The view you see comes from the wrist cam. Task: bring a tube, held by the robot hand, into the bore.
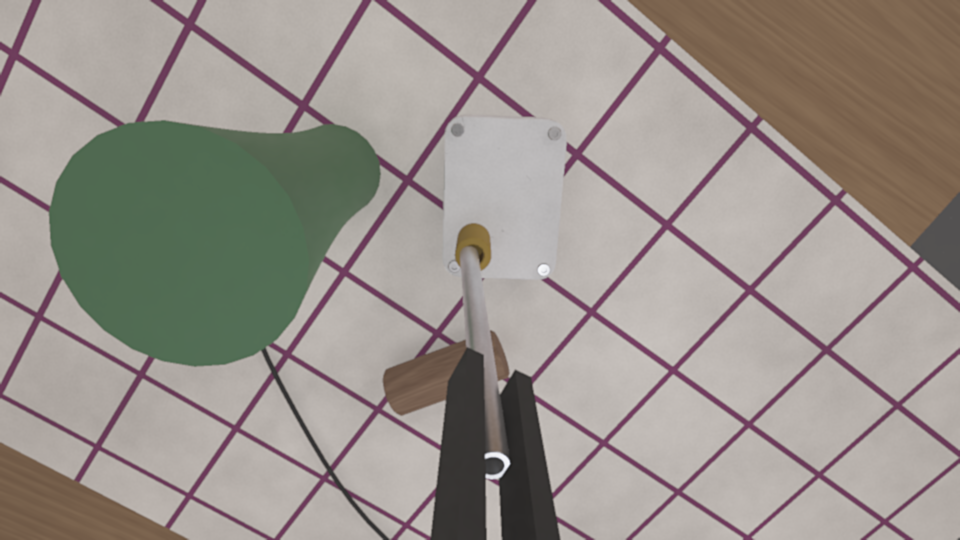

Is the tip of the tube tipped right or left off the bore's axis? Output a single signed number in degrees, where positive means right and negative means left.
-4
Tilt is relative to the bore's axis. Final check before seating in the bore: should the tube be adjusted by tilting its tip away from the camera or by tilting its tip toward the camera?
It should be adjusted by tilting its tip 5° away from the camera.
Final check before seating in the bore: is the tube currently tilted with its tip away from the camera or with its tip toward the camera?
It is tilted with its tip 5° toward the camera.
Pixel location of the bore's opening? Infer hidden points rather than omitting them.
(473, 255)
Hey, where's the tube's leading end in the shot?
(468, 254)
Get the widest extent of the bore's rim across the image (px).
21
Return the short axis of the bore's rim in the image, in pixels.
20
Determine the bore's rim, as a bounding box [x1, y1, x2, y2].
[462, 245, 483, 265]
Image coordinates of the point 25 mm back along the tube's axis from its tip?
(471, 281)
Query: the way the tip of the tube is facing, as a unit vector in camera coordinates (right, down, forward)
[-0.06, -0.40, 0.91]
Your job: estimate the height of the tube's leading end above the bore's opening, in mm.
1.1
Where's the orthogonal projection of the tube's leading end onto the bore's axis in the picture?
(473, 256)
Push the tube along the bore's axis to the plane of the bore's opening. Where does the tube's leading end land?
(468, 253)
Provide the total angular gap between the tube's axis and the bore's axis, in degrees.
6
